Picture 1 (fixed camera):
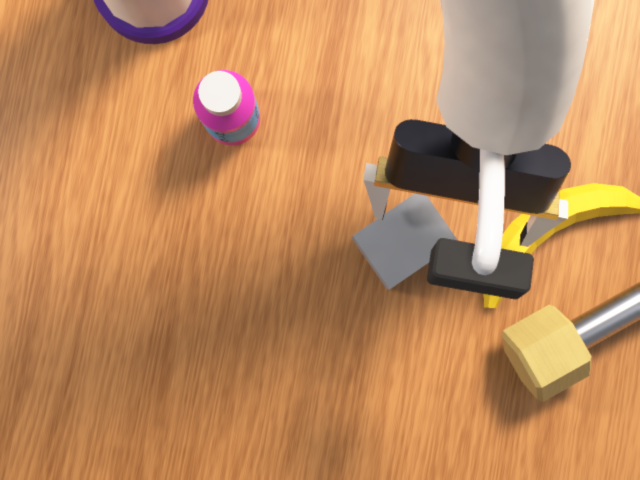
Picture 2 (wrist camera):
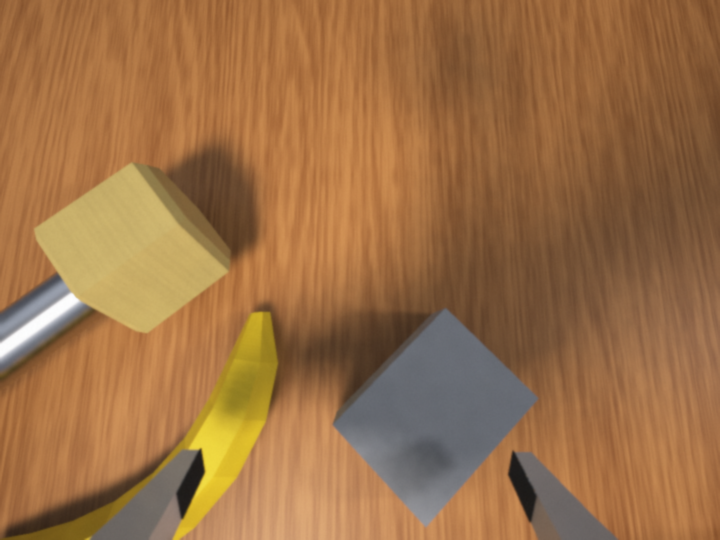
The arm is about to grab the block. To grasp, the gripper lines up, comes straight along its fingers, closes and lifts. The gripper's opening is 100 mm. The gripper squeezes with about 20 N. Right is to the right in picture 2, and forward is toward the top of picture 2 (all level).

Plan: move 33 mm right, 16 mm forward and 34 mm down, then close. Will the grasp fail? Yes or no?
No
